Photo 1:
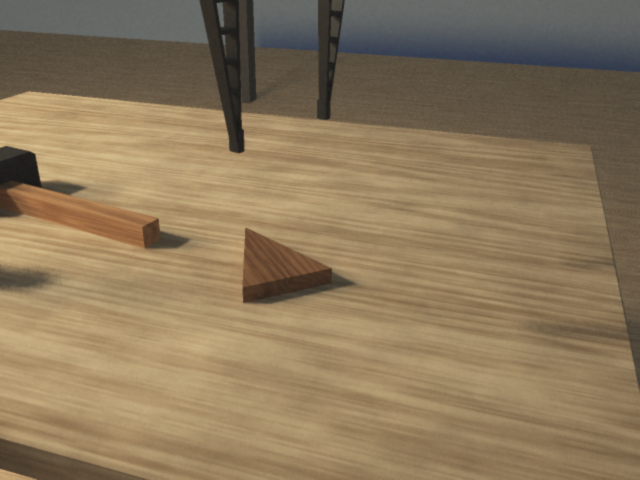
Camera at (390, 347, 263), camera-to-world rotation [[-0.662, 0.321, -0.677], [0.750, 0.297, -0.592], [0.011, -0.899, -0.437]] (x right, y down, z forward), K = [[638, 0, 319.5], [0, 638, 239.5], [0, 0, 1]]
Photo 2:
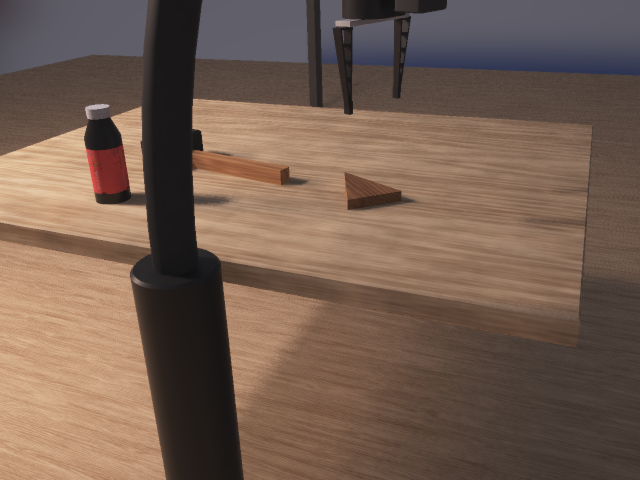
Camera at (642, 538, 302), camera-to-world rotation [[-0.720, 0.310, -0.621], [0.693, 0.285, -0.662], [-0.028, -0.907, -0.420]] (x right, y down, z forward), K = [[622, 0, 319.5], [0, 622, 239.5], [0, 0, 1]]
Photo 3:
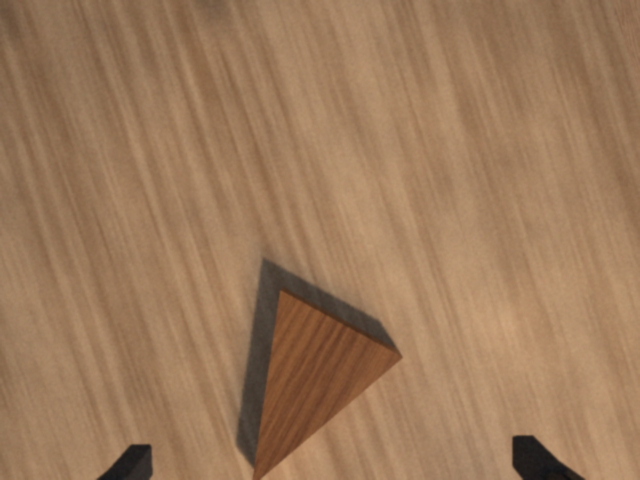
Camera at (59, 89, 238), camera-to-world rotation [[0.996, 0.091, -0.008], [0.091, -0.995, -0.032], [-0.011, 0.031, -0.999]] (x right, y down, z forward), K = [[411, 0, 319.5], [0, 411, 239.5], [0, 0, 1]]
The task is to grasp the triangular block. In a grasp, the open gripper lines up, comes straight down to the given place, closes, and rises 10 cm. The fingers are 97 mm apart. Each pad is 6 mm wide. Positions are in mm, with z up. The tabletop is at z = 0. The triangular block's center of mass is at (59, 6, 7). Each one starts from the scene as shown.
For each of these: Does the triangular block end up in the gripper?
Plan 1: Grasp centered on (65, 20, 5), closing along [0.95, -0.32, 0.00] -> Yes.
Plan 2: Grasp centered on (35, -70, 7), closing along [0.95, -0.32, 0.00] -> No.
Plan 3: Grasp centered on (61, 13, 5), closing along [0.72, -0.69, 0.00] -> Yes.
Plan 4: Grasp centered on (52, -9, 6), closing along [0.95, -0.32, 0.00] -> Yes.
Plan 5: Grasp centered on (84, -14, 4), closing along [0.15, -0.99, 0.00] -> No.
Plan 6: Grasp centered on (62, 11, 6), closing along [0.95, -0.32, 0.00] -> Yes.
